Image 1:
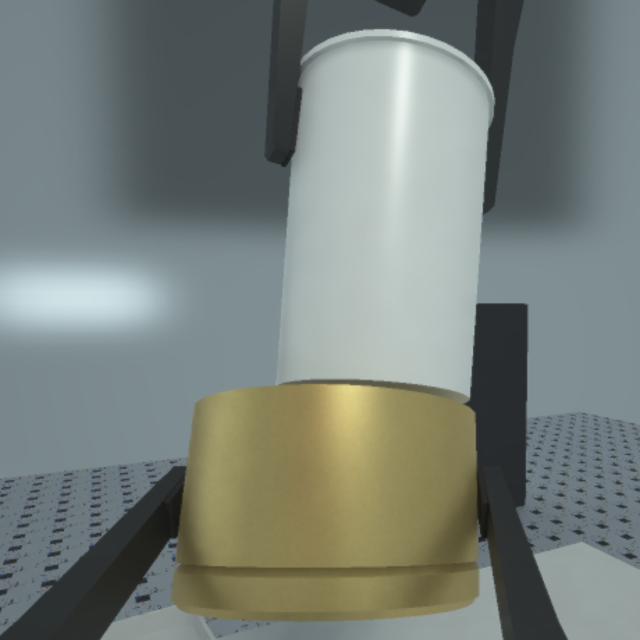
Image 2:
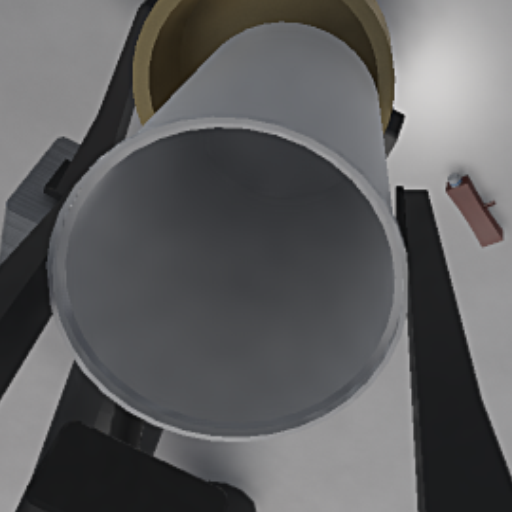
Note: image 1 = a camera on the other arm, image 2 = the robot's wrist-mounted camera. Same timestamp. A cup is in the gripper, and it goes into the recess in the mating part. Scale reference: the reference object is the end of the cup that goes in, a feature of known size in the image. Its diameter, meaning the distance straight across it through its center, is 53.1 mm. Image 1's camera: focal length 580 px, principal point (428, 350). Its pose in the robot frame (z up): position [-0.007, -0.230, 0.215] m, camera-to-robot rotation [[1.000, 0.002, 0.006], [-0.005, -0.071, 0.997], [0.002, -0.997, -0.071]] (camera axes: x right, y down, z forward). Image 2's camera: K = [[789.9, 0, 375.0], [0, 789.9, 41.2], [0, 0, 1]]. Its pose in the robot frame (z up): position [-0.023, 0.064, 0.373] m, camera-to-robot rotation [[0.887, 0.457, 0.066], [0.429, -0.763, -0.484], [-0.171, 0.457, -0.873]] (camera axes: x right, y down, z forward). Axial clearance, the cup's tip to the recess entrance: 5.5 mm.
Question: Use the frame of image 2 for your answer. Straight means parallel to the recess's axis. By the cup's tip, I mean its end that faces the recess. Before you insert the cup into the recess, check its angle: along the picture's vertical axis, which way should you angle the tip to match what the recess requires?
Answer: Down
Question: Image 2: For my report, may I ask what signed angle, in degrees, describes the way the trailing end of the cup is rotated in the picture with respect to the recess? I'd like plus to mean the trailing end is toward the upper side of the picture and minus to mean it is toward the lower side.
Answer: -6°
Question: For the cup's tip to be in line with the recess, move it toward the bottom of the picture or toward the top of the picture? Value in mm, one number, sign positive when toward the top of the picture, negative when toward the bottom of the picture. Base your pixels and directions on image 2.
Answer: 7.6
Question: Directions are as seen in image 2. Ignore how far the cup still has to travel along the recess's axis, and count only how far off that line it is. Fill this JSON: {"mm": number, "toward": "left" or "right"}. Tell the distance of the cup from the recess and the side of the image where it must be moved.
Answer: {"mm": 7.1, "toward": "left"}
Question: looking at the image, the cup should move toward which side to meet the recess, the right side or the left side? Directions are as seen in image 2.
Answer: the left side
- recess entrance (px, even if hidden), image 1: (339, 417)
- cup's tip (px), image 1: (374, 395)
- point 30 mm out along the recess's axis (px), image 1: (344, 317)
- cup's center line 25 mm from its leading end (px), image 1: (379, 309)
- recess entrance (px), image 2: (263, 83)
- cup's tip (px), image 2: (286, 113)
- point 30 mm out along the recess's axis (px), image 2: (246, 106)
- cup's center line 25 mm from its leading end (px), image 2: (275, 145)
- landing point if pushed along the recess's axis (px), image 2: (288, 108)
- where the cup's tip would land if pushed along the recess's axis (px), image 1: (373, 414)
